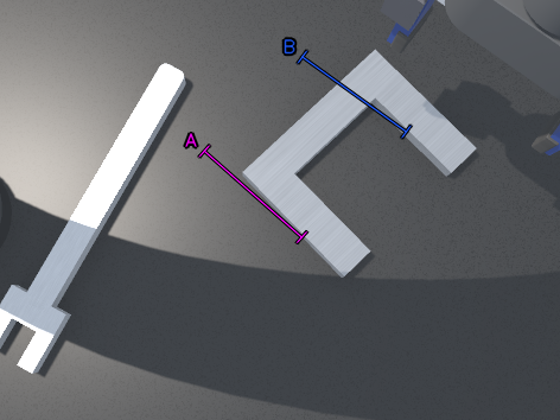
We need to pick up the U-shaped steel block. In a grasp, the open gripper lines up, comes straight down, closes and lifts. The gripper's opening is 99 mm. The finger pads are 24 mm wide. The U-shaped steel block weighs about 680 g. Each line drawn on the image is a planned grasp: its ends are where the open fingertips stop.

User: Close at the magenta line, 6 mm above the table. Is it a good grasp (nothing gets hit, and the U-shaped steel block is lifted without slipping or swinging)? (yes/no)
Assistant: no
